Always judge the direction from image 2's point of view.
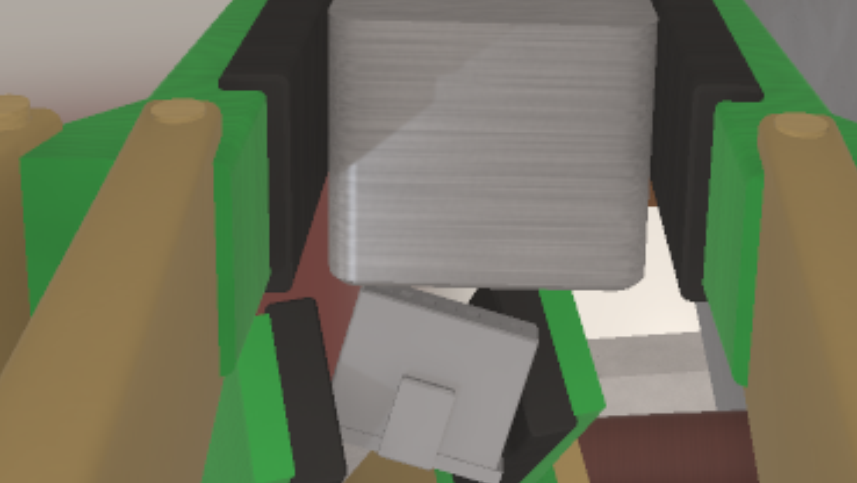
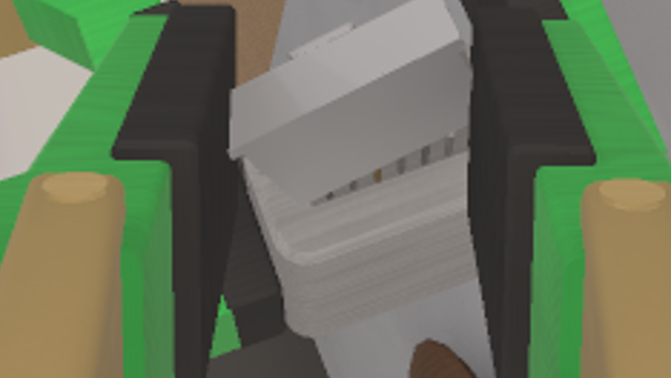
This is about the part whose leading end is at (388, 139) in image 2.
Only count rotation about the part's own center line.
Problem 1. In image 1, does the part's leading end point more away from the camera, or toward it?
toward
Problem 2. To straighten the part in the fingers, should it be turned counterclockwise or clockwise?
clockwise
